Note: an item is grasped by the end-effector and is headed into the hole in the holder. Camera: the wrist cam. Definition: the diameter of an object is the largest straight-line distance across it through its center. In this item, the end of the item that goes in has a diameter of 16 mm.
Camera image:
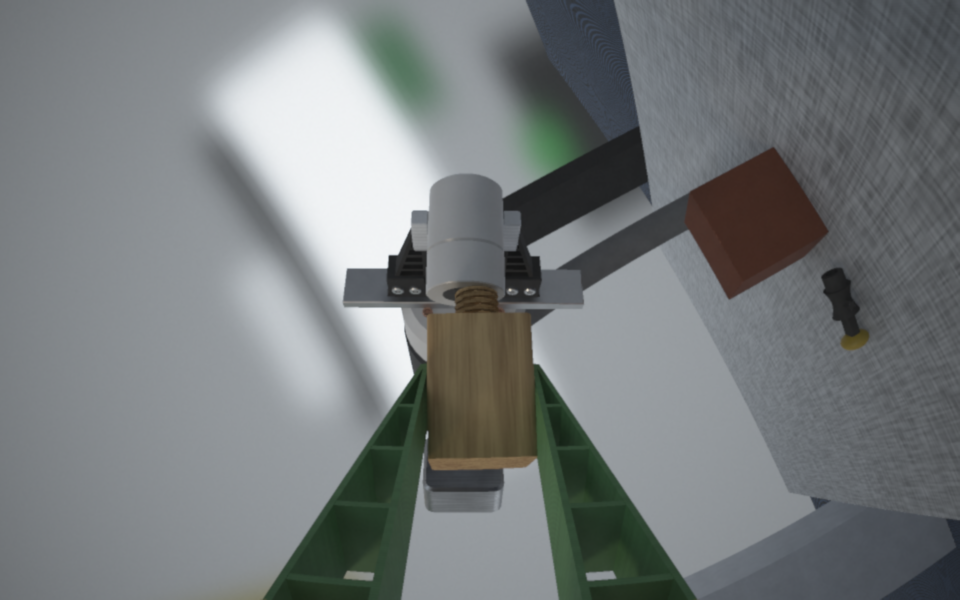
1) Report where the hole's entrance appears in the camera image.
[465, 294]

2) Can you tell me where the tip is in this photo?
[476, 294]

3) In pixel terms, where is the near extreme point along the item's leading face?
[476, 285]

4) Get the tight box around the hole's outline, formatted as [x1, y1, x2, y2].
[442, 287, 488, 302]

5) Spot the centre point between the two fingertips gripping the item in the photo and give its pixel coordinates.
[480, 387]

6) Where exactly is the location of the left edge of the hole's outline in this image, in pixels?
[442, 295]

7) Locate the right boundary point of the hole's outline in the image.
[488, 294]

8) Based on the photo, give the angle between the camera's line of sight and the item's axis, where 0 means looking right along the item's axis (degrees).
66°

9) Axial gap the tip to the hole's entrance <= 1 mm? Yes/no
yes

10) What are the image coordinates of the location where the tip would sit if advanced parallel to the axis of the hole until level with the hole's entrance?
[476, 291]

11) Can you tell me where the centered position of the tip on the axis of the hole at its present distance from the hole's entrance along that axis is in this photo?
[465, 297]

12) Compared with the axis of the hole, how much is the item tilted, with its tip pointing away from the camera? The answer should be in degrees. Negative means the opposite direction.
+6

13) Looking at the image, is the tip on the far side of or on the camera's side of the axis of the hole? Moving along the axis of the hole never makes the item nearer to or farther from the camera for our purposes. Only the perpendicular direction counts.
camera's side

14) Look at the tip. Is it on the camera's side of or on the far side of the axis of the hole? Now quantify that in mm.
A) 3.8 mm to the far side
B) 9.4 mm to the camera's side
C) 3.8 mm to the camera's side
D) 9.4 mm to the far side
C
